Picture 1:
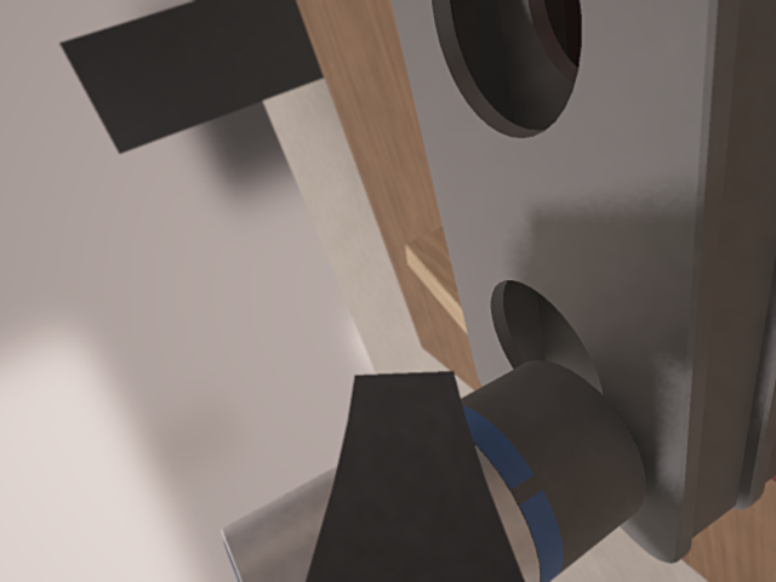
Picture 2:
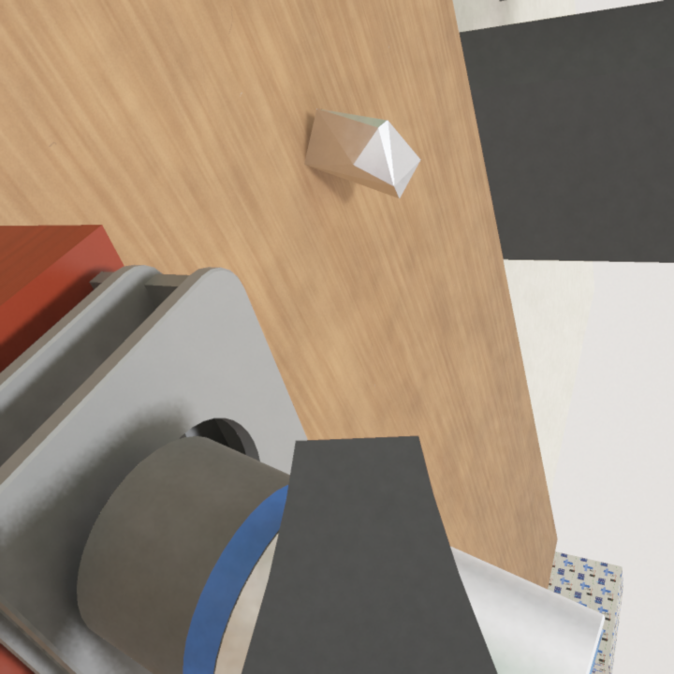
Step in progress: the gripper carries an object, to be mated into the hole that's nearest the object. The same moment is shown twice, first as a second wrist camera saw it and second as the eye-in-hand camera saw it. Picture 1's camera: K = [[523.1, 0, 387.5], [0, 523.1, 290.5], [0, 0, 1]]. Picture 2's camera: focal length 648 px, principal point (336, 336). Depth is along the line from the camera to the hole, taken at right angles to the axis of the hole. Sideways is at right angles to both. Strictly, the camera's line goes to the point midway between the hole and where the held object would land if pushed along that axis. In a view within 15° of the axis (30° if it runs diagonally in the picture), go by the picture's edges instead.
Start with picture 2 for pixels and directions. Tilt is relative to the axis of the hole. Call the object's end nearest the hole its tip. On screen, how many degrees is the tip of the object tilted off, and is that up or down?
10°, up
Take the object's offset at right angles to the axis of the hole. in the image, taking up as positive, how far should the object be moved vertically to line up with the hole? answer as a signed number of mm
+4.6 mm
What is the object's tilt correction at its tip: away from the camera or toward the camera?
The tip needs 5° away from the camera.
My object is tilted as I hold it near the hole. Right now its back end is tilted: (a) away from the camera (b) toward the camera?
a
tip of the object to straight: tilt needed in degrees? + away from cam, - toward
+5°
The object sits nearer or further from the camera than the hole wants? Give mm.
Nearer, 12.0 mm.
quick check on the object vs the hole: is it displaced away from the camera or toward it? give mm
toward the camera, 12.0 mm
